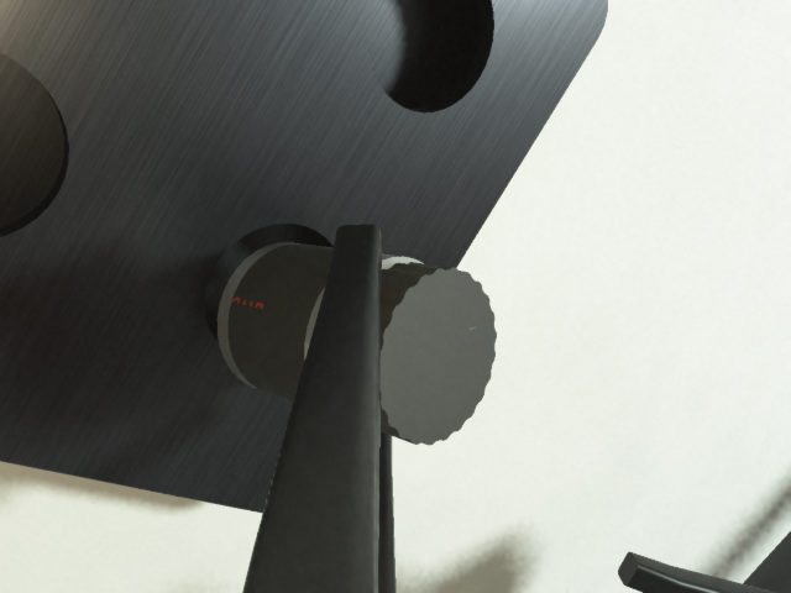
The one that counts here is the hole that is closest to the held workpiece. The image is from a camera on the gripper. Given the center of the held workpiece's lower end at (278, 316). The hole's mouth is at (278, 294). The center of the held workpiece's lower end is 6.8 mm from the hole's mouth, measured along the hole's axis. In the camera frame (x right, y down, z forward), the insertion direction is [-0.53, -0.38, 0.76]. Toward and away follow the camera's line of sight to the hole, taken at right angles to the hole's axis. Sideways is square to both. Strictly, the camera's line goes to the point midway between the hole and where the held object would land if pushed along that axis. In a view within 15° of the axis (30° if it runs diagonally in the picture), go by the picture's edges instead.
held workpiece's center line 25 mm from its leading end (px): (340, 331)
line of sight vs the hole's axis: 33°
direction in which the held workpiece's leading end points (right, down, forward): [-0.71, -0.13, 0.69]
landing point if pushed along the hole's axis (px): (268, 306)
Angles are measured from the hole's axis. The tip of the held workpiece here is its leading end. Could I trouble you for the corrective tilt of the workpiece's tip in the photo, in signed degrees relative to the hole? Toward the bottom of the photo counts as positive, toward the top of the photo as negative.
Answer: -18°
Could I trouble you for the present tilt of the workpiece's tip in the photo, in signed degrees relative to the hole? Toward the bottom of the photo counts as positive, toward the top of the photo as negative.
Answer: +18°
